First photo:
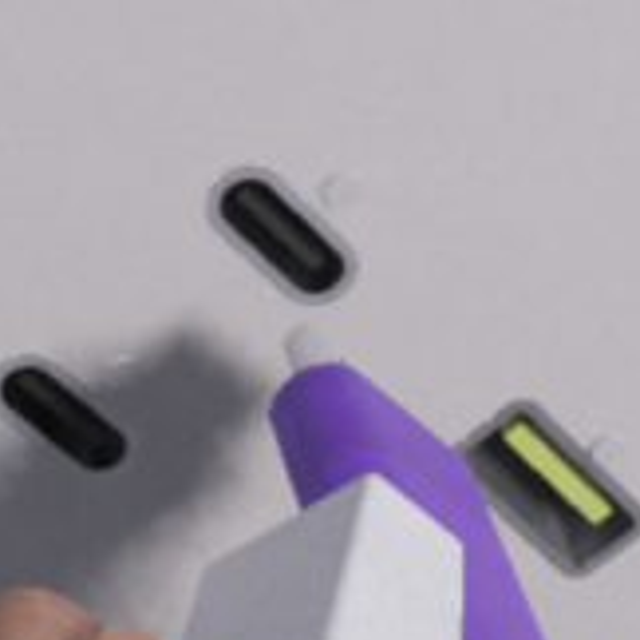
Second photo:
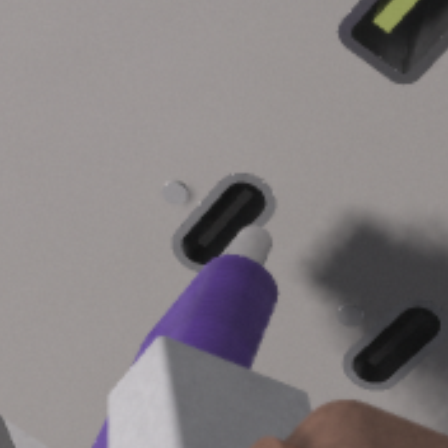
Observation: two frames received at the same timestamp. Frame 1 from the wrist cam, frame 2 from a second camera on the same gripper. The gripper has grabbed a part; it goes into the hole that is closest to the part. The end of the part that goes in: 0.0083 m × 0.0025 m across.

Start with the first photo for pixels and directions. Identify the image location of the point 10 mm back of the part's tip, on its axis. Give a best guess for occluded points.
(383, 476)
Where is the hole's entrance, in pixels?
(282, 237)
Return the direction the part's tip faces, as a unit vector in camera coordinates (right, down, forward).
[-0.24, -0.59, 0.77]
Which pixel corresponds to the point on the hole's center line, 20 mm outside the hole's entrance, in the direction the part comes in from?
(342, 445)
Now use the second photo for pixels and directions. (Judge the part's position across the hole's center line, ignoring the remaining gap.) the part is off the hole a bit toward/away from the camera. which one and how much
toward, 3.3 mm
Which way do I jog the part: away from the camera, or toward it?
away
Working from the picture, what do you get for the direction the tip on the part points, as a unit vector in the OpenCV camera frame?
[0.29, -0.59, 0.75]
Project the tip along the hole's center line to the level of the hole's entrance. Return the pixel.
(257, 198)
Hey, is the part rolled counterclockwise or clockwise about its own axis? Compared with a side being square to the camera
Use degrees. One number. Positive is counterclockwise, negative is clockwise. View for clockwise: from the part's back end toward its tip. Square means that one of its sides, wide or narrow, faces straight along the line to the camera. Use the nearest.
-13.6
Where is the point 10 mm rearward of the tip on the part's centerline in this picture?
(199, 344)
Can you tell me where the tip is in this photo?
(233, 264)
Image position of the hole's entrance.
(223, 224)
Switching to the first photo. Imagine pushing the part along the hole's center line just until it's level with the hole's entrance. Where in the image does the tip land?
(316, 285)
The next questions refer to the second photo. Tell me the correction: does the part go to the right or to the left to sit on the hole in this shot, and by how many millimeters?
To the left, 1.8 millimeters
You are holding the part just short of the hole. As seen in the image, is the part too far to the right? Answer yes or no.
Yes
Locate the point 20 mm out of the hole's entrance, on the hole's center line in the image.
(160, 387)
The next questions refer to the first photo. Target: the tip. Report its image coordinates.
(341, 370)
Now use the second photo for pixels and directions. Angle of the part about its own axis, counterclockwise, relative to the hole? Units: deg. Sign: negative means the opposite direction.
2.2
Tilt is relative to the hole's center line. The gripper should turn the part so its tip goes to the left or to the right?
So the tip goes to the left.
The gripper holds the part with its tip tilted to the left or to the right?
The tip is tilted to the right.
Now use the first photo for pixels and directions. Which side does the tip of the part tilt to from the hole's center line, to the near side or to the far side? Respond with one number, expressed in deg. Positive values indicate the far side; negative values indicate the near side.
0.3
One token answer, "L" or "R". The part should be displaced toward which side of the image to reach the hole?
L
